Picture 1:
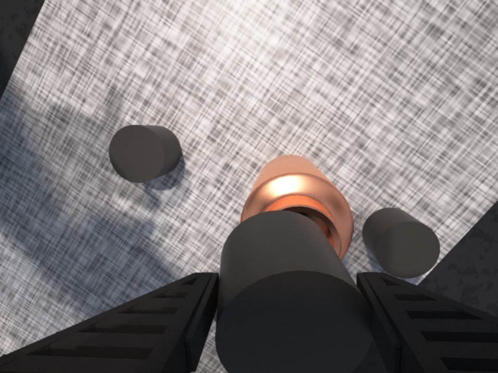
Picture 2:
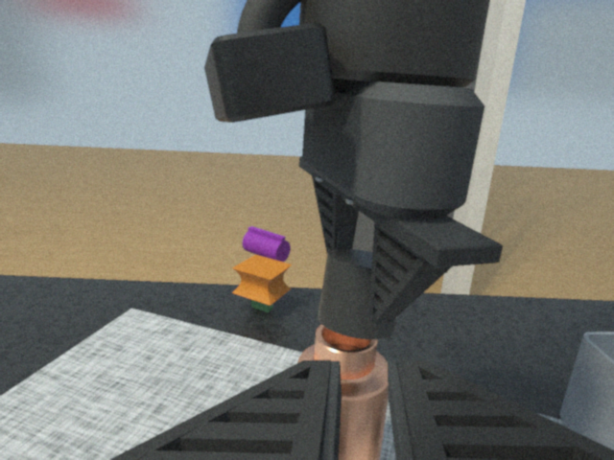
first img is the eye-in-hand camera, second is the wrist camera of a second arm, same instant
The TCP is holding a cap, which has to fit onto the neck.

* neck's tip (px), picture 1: [298, 245]
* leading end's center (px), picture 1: [275, 260]
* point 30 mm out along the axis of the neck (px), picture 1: [305, 292]
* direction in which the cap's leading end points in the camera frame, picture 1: [-0.04, -0.32, 0.95]
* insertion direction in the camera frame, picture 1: [0.11, -0.18, 0.98]
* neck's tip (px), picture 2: [346, 334]
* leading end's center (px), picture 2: [355, 323]
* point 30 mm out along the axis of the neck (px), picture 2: [351, 277]
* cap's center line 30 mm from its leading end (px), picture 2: [366, 259]
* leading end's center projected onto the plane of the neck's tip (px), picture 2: [353, 343]
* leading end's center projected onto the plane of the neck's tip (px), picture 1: [276, 247]
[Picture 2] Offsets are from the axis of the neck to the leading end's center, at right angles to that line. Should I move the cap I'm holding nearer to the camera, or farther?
I should move it farther.
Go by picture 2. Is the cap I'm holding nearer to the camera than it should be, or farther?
It's nearer than it should be.
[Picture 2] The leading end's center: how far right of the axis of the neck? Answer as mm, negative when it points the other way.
+4
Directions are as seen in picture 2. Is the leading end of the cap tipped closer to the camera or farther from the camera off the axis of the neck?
closer
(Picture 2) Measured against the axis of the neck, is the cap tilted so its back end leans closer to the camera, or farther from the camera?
farther
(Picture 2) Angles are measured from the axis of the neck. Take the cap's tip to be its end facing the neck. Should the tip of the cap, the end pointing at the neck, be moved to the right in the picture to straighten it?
Yes
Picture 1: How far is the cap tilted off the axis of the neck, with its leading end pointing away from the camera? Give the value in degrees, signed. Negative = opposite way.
-9
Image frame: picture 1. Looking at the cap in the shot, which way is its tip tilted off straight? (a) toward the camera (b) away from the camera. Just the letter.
a
